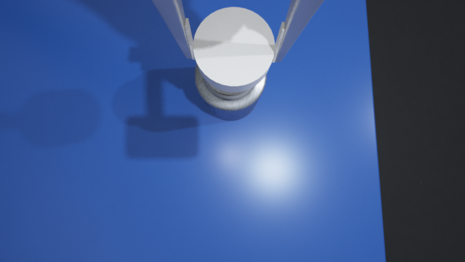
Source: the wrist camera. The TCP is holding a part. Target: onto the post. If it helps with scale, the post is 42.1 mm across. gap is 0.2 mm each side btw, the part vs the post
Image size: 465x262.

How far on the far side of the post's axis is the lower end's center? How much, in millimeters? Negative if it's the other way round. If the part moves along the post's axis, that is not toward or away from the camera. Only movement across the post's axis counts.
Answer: -5

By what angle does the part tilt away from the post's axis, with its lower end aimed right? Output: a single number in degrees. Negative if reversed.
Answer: 0.0
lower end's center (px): (233, 55)
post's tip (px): (230, 68)
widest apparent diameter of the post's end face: 53 px
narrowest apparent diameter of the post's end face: 51 px
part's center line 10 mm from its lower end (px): (234, 49)
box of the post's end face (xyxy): [204, 43, 256, 94]
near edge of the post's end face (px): (230, 94)
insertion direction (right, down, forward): [-0.01, 0.09, 1.00]
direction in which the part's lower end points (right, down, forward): [-0.01, 0.09, 1.00]
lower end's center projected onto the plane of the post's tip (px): (233, 75)
